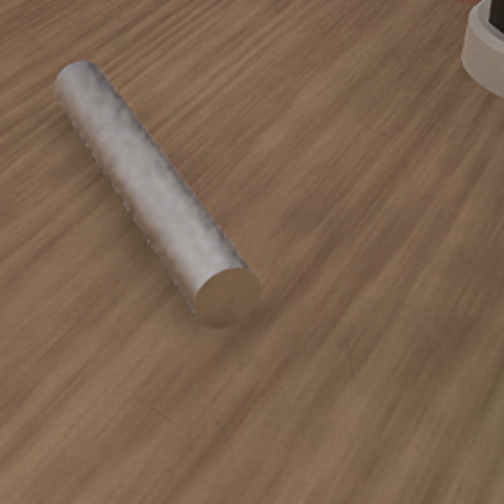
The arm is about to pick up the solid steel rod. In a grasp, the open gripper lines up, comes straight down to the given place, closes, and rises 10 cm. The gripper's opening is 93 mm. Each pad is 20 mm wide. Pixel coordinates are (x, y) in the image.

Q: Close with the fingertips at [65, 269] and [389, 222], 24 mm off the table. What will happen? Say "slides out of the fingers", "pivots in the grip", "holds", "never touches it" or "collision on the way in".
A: never touches it
